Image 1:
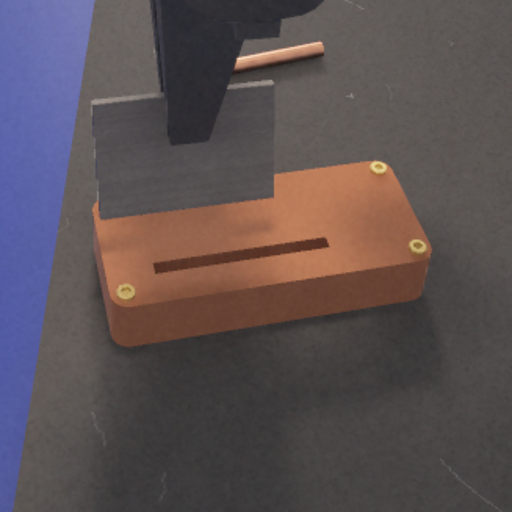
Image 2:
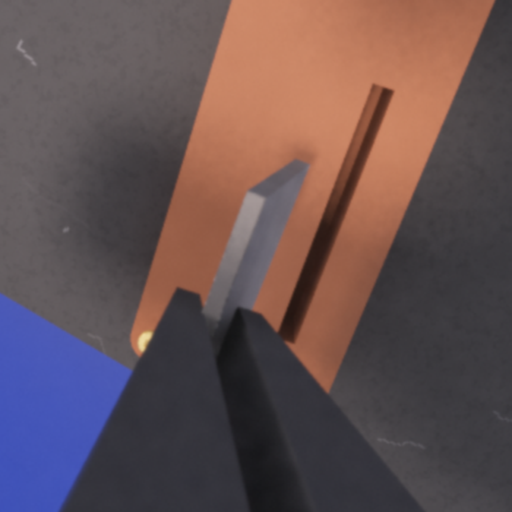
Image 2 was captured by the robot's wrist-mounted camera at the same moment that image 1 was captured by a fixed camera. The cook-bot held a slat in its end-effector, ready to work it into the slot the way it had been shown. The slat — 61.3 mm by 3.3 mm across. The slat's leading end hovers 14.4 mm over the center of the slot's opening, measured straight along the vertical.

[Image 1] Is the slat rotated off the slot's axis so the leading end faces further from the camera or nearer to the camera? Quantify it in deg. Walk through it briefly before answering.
Leading end at (187, 206)
20 mm back along its center line: (185, 158)
If it were straight, that would be at (188, 165)
The difference has a component of 7.6 px further from the camera
At about 2.04 px/mm, that's 7.6 / 2.04 = 3.7 mm
Its tail end leans asin(3.7 / 20) = 11° that way, so its leading end points nearer to the camera
So: 11° nearer
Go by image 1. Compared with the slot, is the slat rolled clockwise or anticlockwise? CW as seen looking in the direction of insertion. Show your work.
Across its leading end, its midline runs from (99, 217) to (272, 195)
Matched to the slot, that would run from (100, 219) to (271, 194)
So it's rolled about 2° clockwise
So: Clockwise
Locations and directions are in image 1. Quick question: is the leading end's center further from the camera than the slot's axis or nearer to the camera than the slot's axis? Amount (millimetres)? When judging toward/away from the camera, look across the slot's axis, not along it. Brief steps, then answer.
Image 1: leading end at (187, 206), slot at (242, 255)
Image 2: leading end at (251, 291), slot at (331, 222)
Let g be the gap along the axis, d the offset away from image 1's camera, and s the offset to the right in image 1
s ≈ -20.2 mm
In image 1 it looks 15.0 mm out along the axis: 0.67 g + 0.74 d + 0.03 s = 15.0
In image 2 it looks 10.2 mm out along the axis: 0.25 g - 0.74 d - 0.62 s = 10.2
Solving: g = 14.4 mm, d = 8.0 mm
So: 8.0 mm further
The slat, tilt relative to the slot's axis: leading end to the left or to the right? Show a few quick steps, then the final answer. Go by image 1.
Leading end at (187, 206)
20 mm back along its center line: (185, 158)
If it were straight, that would be at (188, 165)
The difference has a component of 3.6 px to the left
At about 2.94 px/mm, that's 3.6 / 2.94 = 1.2 mm
Its tail end leans asin(1.2 / 20) = 3° that way, so its leading end points to the right
So: Right
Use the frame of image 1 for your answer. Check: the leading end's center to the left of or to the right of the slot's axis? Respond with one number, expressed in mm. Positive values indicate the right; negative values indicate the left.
-20.2
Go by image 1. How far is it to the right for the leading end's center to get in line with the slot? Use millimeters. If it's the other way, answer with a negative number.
20.2
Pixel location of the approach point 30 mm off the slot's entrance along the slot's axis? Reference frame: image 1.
(247, 194)
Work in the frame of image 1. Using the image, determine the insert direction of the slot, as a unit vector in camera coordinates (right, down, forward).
[-0.04, 0.79, 0.61]
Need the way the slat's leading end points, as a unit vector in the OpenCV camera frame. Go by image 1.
[0.02, 0.89, 0.45]
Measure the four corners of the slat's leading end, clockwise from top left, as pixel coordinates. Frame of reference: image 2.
(295, 158), (310, 164), (212, 407), (200, 402)
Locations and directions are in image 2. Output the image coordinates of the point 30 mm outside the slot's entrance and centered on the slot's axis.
(340, 258)
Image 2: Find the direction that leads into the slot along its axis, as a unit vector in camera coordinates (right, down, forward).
[0.11, -0.37, 0.92]
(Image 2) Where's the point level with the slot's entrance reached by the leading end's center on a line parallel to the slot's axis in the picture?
(253, 272)
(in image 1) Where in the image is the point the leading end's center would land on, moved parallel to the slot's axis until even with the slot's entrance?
(186, 234)
